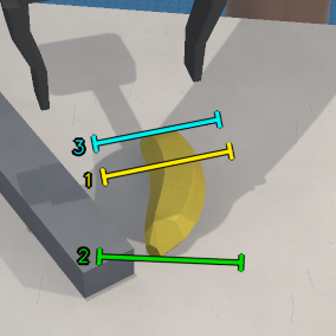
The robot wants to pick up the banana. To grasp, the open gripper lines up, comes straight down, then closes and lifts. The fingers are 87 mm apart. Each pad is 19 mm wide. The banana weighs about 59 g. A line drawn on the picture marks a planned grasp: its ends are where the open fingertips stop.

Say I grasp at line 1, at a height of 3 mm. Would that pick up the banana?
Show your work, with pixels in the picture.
Open fingertips: [104, 176] and [230, 151]
Way in: clear.
The fingers overlap it by 26 mm from their tips.
Width at the pads: 33 mm
Once gripped, the pads press on it head-on.
Weight: about 59 g
Center of mass: [172, 183], 27 mm horizontally from the middle of where it's gripped
The pads can hold that.
Answer: Yes.
